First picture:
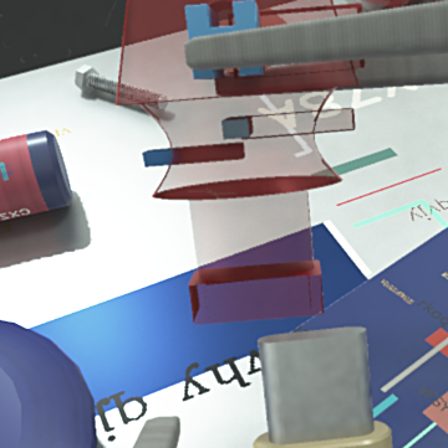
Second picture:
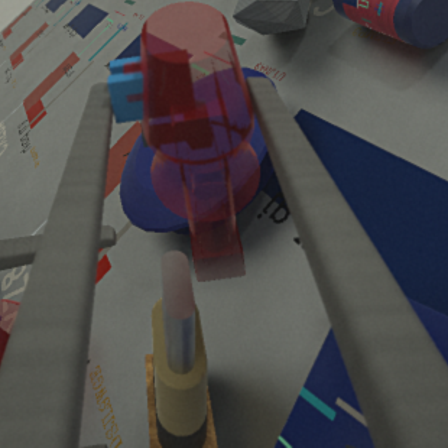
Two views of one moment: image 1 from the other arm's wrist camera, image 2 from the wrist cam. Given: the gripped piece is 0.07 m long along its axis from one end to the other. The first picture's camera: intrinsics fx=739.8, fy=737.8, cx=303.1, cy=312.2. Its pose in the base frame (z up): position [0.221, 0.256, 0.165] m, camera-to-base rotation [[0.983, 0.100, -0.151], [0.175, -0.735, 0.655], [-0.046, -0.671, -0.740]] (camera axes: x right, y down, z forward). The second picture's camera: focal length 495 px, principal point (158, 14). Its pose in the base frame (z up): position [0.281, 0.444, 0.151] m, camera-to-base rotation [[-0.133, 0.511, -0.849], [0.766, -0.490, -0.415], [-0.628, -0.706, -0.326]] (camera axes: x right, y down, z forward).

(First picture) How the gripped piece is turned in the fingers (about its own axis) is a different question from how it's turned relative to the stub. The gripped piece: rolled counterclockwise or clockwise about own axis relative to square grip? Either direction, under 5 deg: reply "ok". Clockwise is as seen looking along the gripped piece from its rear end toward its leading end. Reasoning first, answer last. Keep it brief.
Across its leading end, its midline runs from (196, 315) to (323, 305)
Square in the fingers, that would run from (196, 315) to (323, 306)
So it's rolled about 0°
So: ok

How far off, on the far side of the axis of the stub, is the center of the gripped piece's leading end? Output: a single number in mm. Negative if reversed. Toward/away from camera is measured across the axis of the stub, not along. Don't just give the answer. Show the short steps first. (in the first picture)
The first picture: leading end at (259, 310), stub at (312, 334)
The second picture: leading end at (214, 239), stub at (177, 282)
Let g be the gap along the axis, d the offset away from the first picture's camera, and s the offset to the right in the first picture
s ≈ -10.6 mm
In the first picture it looks 6.3 mm out along the axis: 0.98 g + 0.2 d + 0.01 s = 6.3
In the second picture it looks 11.5 mm across the axis (right is positive): 1.0 d + 0.09 s = 11.5
Solving: g = 4.0 mm, d = 12.5 mm
So: 12.5

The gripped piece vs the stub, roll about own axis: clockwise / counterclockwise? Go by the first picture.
clockwise

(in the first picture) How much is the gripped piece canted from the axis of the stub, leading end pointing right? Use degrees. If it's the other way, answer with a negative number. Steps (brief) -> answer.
Leading end at (259, 310)
50 mm back along its center line: (235, 75)
If it were straight, that would be at (234, 78)
The difference has a component of 2.6 px right
At about 4.87 px/mm, that's 2.6 / 4.87 = 0.5 mm
Its rear end leans asin(0.5 / 50) = 1° that way, so its leading end points left
So: -1

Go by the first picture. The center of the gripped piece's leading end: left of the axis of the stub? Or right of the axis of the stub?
left

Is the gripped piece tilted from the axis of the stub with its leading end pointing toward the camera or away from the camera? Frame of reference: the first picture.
away

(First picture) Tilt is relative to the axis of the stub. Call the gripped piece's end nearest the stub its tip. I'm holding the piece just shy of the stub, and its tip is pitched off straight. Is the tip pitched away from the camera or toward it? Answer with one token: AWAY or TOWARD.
AWAY
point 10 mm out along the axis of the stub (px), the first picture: (307, 286)
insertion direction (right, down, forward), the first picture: [0.10, 0.98, 0.17]
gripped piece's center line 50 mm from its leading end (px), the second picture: (194, 98)
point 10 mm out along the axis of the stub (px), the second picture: (176, 255)
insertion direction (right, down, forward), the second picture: [0.02, 0.93, 0.36]
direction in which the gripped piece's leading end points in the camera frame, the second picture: [0.15, 0.91, 0.38]
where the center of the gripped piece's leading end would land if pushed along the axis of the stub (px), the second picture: (214, 249)
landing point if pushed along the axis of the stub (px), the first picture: (261, 328)

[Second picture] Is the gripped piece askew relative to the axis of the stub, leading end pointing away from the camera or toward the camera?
away

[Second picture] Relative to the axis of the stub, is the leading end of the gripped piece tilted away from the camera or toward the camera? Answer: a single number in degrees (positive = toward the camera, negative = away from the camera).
-2
